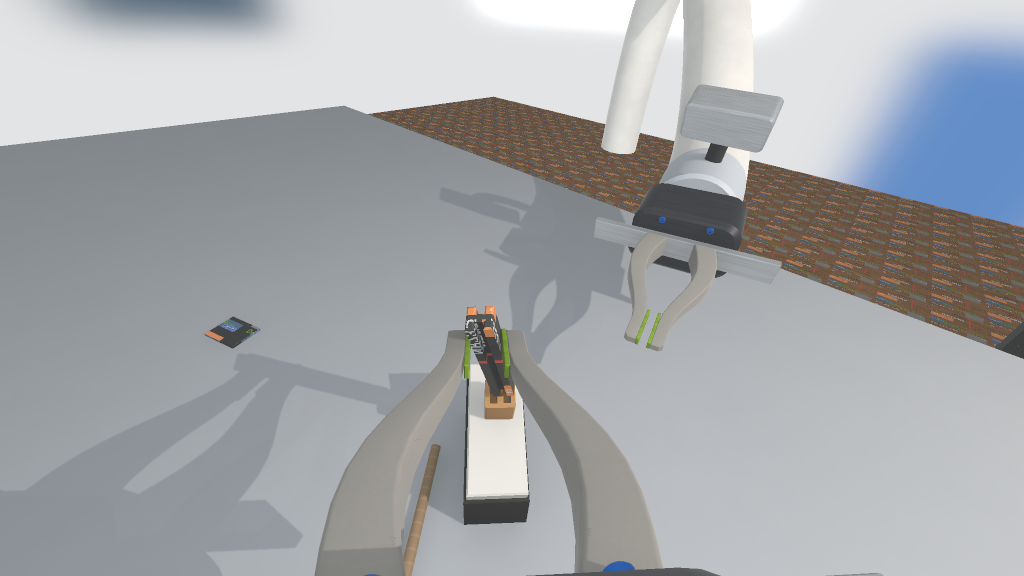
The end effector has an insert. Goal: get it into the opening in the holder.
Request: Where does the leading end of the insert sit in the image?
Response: [504, 386]

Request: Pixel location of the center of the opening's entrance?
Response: [500, 392]

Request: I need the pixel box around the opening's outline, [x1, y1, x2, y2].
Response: [489, 382, 510, 403]

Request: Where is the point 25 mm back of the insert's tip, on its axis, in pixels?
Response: [496, 365]

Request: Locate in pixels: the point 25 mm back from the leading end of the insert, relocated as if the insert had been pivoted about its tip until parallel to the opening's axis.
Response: [507, 365]

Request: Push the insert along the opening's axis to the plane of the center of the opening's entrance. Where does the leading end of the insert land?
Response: [503, 390]

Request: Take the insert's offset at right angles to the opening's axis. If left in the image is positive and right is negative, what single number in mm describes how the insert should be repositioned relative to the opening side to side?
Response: +1.6 mm

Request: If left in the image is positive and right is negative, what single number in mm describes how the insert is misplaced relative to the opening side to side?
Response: -1.6 mm

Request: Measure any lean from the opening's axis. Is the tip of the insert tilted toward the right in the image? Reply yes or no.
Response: yes

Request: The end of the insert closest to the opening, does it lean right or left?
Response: It leans right.

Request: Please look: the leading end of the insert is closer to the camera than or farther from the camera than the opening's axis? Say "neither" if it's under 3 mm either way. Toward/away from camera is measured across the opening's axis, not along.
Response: neither
